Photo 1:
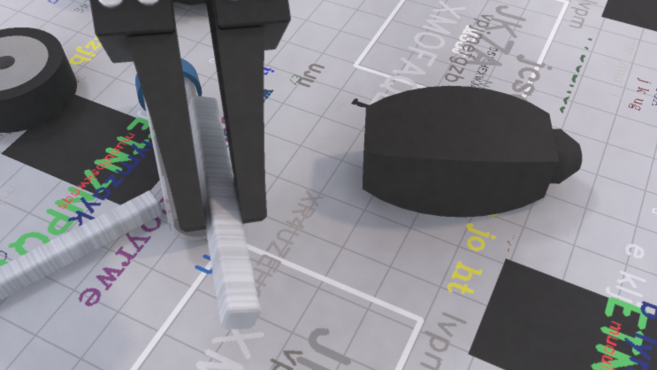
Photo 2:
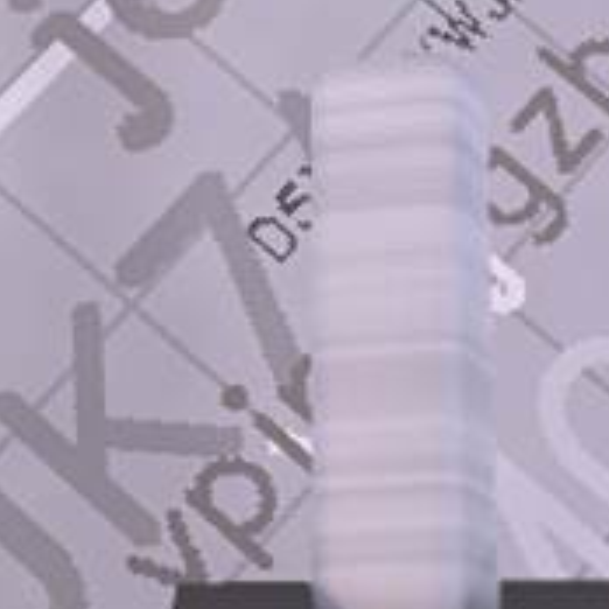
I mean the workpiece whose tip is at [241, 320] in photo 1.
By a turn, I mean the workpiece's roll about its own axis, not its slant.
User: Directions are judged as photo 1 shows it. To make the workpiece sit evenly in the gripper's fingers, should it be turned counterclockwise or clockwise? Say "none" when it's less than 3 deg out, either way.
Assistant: Counterclockwise
